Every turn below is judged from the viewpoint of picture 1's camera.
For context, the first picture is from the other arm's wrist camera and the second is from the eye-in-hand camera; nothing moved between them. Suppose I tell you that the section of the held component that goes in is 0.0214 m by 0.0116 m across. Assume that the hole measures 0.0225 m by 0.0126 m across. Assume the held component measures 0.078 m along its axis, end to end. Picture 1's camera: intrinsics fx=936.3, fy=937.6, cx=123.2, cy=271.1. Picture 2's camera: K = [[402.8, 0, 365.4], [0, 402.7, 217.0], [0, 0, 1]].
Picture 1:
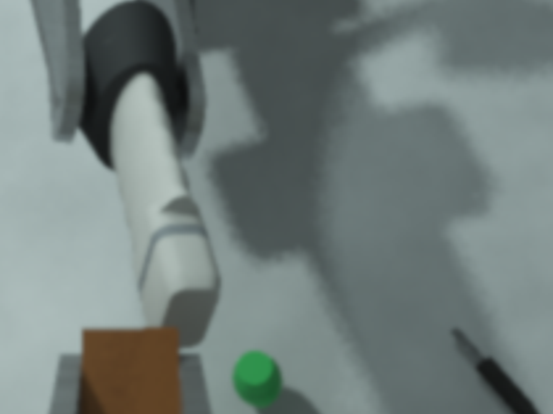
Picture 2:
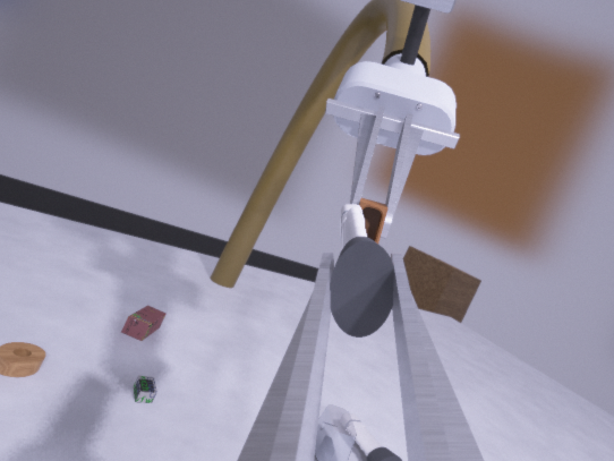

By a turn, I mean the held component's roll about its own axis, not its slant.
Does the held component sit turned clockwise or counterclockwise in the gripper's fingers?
counterclockwise
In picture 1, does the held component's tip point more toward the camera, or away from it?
toward
